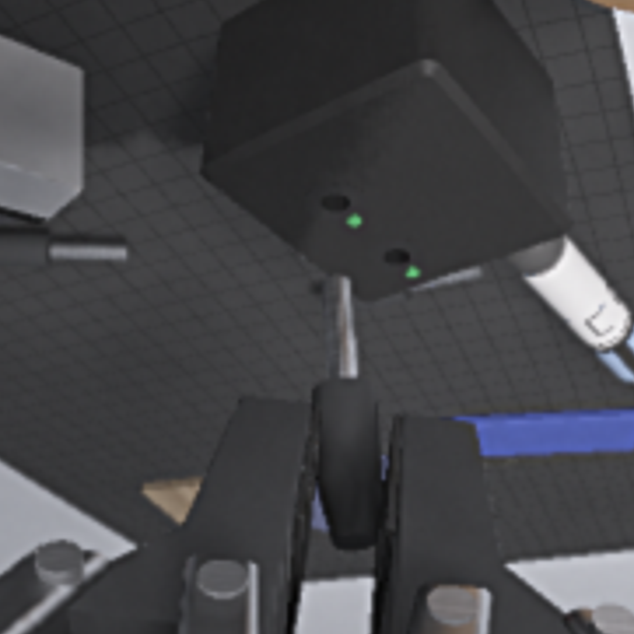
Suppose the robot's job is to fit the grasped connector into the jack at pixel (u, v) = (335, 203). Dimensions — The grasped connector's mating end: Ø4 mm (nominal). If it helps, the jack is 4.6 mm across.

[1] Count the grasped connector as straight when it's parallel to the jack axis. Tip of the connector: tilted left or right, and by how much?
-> Left by 5°
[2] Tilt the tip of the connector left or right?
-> Right
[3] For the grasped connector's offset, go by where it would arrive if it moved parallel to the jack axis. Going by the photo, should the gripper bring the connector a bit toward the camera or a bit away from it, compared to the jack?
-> A bit away from the camera, 9.1 mm.
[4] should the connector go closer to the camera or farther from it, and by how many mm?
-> farther from the camera, 9.1 mm
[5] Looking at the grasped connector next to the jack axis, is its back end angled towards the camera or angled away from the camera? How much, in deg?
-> towards, 2 degrees
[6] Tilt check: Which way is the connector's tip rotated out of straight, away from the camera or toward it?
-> The tip is rotated 2° away from the camera.
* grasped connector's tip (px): (335, 280)
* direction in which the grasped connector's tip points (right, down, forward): [-0.05, -0.92, 0.39]
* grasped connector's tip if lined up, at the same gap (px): (332, 315)
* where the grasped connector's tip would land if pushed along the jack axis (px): (338, 165)
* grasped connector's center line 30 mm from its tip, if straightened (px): (328, 481)
